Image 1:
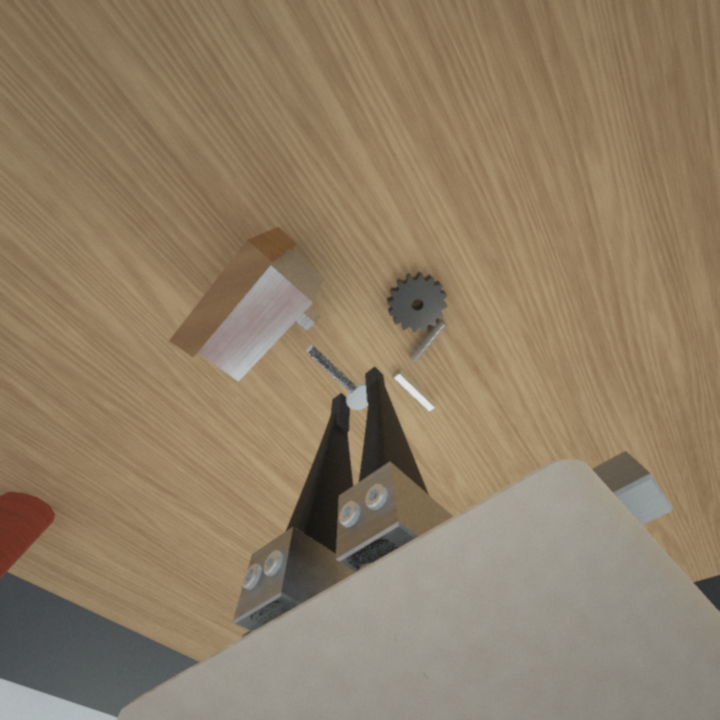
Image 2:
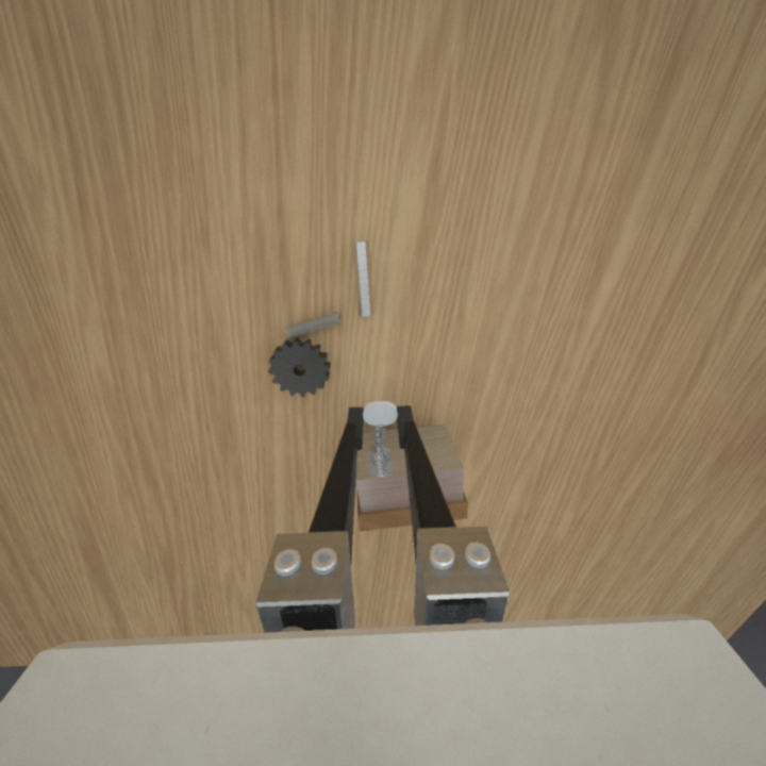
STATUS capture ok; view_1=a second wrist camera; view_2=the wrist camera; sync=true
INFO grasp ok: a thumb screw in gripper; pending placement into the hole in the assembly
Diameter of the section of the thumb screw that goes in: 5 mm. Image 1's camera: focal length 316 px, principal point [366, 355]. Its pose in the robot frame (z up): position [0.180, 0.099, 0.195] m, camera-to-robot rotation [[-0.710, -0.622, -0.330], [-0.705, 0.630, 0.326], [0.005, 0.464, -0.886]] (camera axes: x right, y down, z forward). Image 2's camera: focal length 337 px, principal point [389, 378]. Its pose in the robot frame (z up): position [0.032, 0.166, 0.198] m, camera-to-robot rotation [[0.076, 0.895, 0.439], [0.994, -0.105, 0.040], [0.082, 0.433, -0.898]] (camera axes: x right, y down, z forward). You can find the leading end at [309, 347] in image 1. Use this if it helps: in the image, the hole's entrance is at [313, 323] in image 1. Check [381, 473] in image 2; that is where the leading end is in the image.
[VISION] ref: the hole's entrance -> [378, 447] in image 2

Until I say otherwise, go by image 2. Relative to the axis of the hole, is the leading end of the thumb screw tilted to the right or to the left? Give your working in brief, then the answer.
Leading end at [381, 473]
30 mm back along its center line: [380, 424]
If it were straight, that would be at [376, 425]
The difference has a component of 4.4 px to the right
At about 2.09 px/mm, that's 4.4 / 2.09 = 2.1 mm
Its rear end leans asin(2.1 / 30) = 4° that way, so its leading end points to the left
Answer: left

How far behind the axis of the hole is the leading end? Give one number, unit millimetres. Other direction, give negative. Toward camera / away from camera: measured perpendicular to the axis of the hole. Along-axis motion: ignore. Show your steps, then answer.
Image 2: leading end at [381, 473], hole at [378, 447]
Image 1: leading end at [309, 347], hole at [313, 323]
Let g be the gap along the axis, d the offset away from image 2's camera, and s the offset to the right in image 2
s ≈ -0.2 mm
In image 2 it looks -13.4 mm out along the axis: 0.79 g + 0.61 d = -13.4
In image 1 it looks 6.0 mm out along the axis: 0.99 g - 0.13 d - 0.06 s = 6.0
Solving: g = 2.7 mm, d = -25.5 mm
Answer: -25.5
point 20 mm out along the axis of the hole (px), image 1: [340, 347]
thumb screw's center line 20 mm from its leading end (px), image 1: [338, 375]
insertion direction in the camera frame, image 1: [-0.71, -0.62, -0.33]
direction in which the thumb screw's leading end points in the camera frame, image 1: [-0.66, -0.67, -0.35]
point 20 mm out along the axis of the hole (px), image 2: [375, 418]
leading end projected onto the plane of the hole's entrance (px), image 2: [381, 477]
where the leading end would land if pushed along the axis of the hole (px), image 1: [304, 344]
